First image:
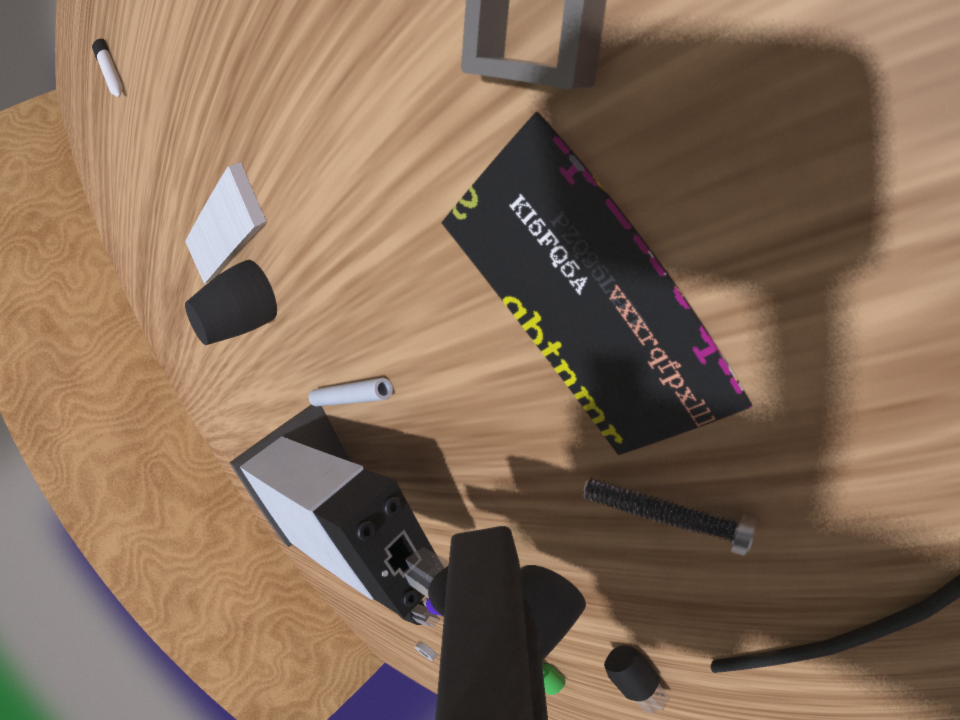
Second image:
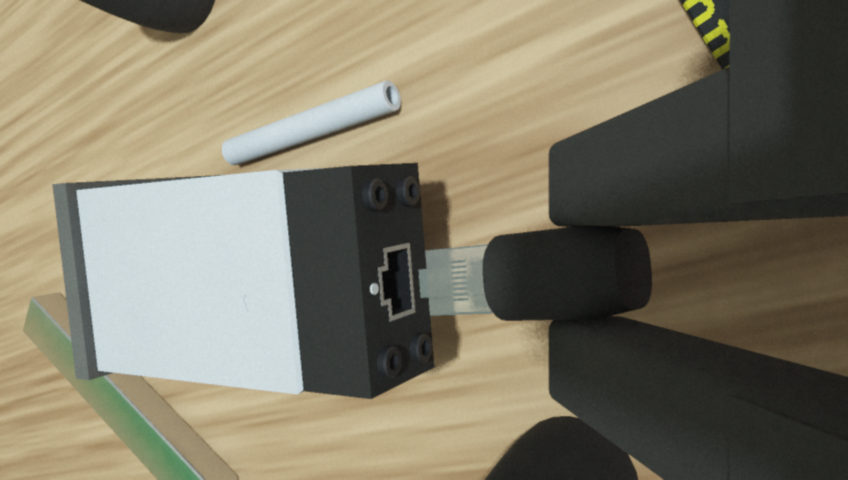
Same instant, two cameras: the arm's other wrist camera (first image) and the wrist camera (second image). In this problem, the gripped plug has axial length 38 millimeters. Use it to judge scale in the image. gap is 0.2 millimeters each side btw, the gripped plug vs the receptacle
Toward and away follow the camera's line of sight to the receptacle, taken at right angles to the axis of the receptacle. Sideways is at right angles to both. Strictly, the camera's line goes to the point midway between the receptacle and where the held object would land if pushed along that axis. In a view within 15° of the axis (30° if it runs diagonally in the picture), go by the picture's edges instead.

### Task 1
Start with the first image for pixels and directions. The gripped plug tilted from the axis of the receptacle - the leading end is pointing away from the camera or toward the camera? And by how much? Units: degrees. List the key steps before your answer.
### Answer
If it were straight, the gripped plug would be seen about 47° from end-on
It's seen about 40° from end-on
Its back end leans 47 - 40 = 7° toward the camera, so its leading end points away from the camera
=> away, 7 degrees
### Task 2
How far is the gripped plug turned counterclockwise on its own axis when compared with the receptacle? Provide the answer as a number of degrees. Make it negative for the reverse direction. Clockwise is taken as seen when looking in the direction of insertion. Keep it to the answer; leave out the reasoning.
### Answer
-6
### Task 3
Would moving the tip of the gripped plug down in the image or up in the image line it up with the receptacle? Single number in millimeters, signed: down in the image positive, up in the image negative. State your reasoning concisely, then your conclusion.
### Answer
Leading end at (421, 567), receptacle at (403, 554)
Gap along the axis ≈ 9.6 mm
Pushed straight in, it lands at (400, 557)
Its miss has a component of 4.2 px down in the image
Scale that way ≈ 3.21 px/mm
Offset = 4.2 / 3.21 = 1.3 mm
=> -1.3
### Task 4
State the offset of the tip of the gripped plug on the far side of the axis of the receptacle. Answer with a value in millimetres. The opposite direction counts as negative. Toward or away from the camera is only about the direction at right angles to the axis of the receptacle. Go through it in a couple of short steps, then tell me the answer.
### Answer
The first image: leading end at (421, 567), receptacle at (403, 554)
The second image: leading end at (438, 282), receptacle at (399, 281)
Let g be the gap along the axis, d the offset away from the first image's camera, and s the offset downward in the first image
s ≈ 1.3 mm
In the first image it looks 6.1 mm out along the axis: 0.7 g + 0.72 d = 6.1
In the second image it looks 0.1 mm across the axis (down is positive): 0.83 d + 0.56 s = 0.1
Solving: g = 9.5 mm, d = -0.8 mm
=> -0.8
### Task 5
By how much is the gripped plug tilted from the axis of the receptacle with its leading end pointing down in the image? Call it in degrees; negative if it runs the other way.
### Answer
-5
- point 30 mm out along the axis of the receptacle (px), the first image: (477, 588)
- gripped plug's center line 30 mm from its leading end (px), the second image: (586, 272)
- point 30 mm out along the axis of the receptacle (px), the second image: (546, 282)
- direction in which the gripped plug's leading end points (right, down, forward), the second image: [-0.76, 0.09, 0.65]
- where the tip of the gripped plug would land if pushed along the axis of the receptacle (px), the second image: (395, 281)
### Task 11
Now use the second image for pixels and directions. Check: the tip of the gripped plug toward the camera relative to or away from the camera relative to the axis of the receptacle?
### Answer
toward
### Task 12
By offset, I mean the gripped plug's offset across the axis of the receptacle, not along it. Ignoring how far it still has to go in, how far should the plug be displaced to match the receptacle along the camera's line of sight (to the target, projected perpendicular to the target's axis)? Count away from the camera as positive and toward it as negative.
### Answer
+1.5 mm
